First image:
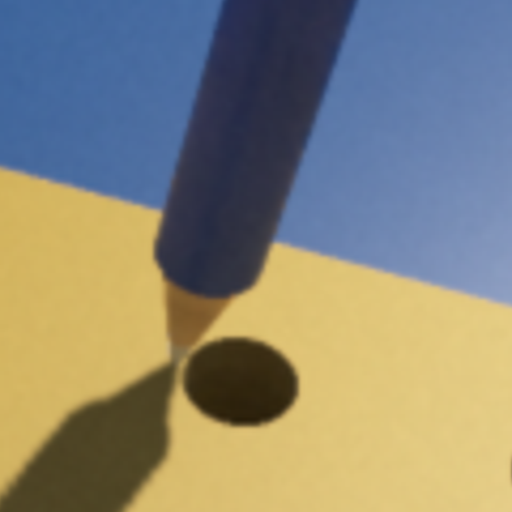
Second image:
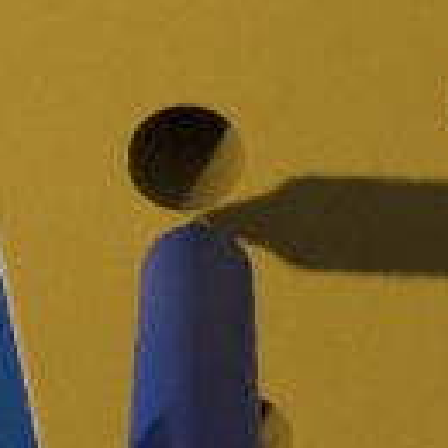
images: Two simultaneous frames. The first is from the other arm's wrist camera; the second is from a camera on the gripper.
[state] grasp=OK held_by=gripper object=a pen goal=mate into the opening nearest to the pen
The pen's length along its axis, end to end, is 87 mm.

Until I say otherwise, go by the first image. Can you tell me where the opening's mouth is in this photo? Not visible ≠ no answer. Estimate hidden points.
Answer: (240, 381)
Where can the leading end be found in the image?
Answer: (175, 360)
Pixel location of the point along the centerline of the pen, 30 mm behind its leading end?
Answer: (258, 96)
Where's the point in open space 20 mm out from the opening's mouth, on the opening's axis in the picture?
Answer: (265, 207)
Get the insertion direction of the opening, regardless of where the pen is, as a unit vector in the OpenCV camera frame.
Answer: [0.01, 0.67, 0.74]
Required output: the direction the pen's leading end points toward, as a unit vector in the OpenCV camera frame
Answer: [-0.12, 0.65, 0.75]
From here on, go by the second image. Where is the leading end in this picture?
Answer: (196, 220)
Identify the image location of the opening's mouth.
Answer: (185, 158)
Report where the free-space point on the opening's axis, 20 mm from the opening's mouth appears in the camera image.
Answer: (194, 275)
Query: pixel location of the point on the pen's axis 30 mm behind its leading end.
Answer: (195, 367)
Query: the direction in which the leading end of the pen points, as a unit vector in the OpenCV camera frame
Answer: [0.04, -0.22, 0.98]
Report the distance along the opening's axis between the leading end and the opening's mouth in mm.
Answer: 0.2 mm
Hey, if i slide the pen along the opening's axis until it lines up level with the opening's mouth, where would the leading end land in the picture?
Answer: (196, 219)
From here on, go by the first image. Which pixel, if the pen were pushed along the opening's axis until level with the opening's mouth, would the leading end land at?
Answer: (175, 362)
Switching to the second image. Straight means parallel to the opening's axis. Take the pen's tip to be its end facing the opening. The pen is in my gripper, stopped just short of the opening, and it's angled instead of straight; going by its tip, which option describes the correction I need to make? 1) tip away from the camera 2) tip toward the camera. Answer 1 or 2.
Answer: 2
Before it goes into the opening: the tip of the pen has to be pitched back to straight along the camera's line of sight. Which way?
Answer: Toward the lens
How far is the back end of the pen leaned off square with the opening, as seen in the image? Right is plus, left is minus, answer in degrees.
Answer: -2°
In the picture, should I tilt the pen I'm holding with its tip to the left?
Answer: Yes
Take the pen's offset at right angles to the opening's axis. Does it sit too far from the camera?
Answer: Yes.
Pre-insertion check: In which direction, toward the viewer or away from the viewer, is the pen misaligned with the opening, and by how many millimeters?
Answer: Away from the viewer, 5.5 mm
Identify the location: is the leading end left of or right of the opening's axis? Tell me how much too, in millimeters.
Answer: right, 0.5 mm
